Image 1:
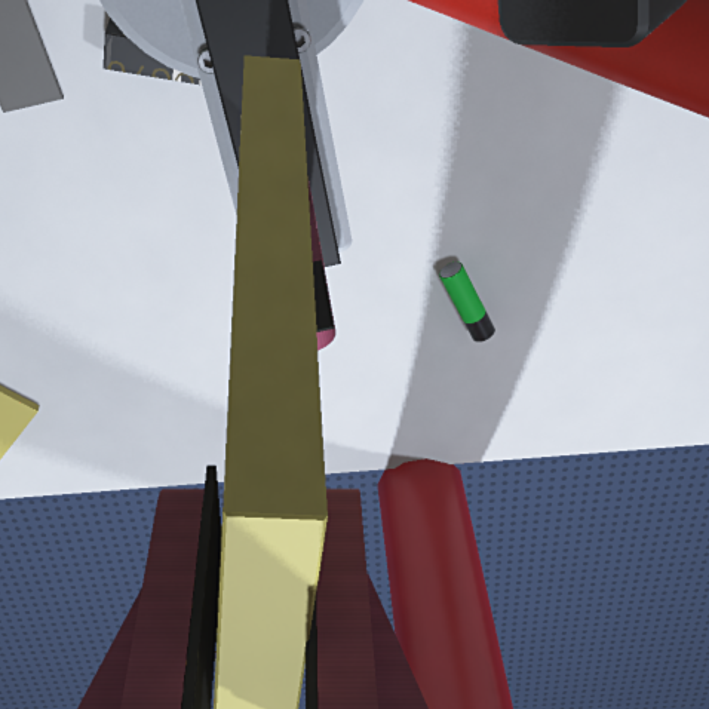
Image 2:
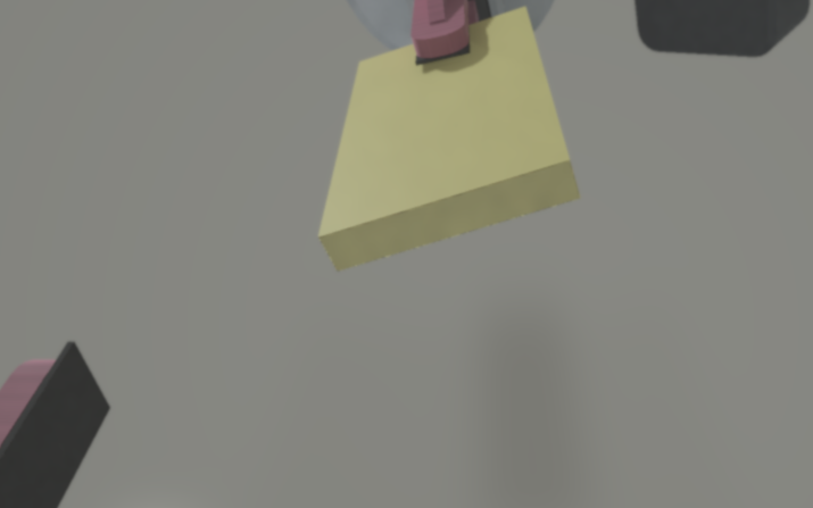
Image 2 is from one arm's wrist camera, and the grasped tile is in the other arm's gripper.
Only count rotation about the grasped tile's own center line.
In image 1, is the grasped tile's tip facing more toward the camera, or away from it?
Away
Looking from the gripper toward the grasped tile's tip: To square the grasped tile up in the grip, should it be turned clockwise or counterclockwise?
Counterclockwise
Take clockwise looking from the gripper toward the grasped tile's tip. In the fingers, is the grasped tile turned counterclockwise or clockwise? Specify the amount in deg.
Clockwise, 5 degrees
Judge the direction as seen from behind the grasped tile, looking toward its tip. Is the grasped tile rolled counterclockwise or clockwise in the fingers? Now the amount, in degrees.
Clockwise, 5 degrees
